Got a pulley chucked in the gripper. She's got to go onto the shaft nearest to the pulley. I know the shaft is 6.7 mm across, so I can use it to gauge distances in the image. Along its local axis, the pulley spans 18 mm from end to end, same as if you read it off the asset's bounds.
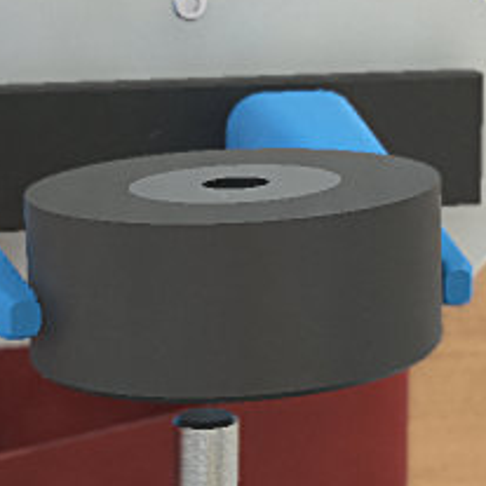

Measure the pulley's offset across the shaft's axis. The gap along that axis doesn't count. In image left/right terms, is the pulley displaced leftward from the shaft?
No

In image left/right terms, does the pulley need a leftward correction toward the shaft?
Yes

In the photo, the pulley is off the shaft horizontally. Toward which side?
The right side

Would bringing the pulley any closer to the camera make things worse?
No

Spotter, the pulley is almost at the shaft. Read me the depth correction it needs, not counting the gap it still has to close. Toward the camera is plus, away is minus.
+2.2 mm

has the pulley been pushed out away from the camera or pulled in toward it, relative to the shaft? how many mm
pushed out away from the camera, 2.2 mm

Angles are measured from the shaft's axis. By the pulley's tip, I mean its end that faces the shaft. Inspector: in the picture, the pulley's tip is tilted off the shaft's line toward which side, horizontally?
Right
